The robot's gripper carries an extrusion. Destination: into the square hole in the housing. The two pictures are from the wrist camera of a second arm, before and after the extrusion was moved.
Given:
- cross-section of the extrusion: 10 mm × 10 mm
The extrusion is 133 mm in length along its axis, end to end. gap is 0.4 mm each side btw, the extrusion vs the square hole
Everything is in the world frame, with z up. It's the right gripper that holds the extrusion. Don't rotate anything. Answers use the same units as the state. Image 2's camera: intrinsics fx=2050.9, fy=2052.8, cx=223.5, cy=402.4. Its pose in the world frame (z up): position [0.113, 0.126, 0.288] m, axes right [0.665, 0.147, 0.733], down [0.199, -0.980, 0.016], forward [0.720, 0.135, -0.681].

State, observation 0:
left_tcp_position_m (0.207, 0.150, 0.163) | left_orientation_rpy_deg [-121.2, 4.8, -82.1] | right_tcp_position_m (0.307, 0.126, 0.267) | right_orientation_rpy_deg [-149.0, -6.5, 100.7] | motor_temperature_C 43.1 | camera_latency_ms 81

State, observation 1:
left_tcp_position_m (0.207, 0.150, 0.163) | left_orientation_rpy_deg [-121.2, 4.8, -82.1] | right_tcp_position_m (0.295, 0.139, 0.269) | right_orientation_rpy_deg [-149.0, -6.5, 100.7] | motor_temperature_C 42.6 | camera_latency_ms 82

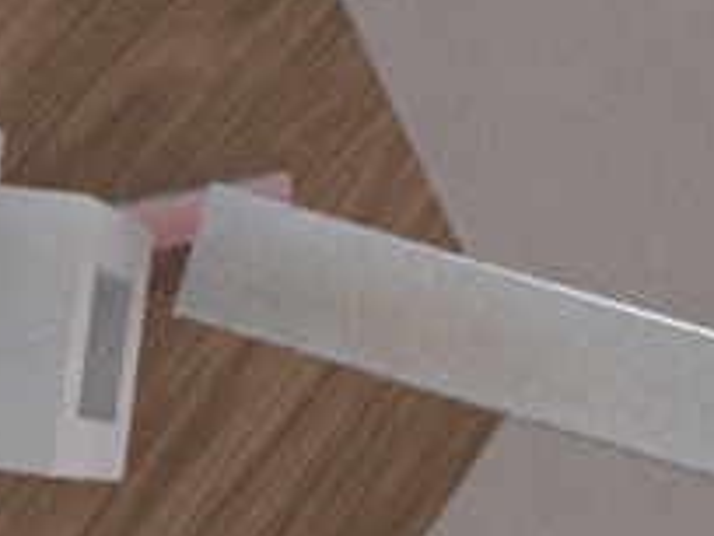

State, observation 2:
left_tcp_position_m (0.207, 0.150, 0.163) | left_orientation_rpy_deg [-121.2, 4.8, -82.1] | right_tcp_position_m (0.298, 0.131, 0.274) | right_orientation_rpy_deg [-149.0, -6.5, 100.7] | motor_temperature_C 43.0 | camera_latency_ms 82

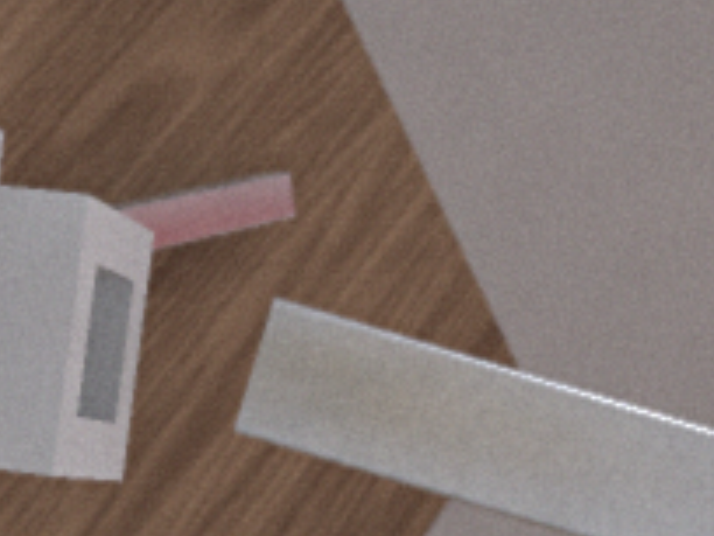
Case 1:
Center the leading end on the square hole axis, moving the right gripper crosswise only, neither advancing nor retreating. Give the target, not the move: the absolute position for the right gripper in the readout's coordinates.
(0.297, 0.131, 0.275)
